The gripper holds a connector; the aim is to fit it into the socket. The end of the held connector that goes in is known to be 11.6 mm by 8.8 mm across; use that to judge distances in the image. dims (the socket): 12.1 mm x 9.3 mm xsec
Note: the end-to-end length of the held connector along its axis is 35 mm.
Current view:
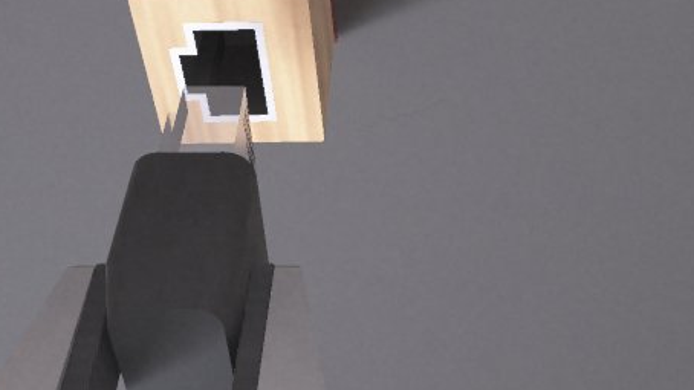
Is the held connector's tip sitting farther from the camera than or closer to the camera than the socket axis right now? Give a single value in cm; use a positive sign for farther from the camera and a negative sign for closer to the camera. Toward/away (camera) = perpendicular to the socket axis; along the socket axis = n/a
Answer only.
0.02

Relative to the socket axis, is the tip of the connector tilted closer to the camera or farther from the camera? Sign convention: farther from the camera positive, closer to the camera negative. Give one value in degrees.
2.3

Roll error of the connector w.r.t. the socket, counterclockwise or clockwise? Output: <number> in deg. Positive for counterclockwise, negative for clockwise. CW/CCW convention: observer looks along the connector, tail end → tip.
-1.3
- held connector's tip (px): [221, 128]
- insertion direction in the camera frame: [0.00, -0.74, 0.67]
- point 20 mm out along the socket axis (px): [208, 186]
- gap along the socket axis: 1.01 cm
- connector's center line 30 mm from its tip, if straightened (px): [180, 332]
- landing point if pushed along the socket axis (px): [232, 75]
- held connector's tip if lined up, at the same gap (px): [220, 127]
